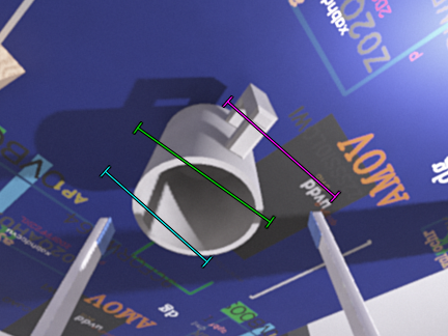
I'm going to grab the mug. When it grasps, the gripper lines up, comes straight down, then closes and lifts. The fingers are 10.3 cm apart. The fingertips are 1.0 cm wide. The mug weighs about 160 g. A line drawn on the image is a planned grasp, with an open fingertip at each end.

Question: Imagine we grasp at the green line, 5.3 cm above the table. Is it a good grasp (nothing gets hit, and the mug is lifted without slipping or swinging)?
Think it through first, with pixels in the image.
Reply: Open fingertips: [137, 127] and [270, 222]
Way in: clear.
The fingers overlap it by 2.3 cm from their tips.
Width at the pads: 6.7 cm
Once gripped, the pads press on it about 10° from head-on.
Weight: about 160 g
Center of mass: [209, 161], 0.1 cm horizontally from the middle of where it's gripped
The pads can hold that.
Answer: Yes.
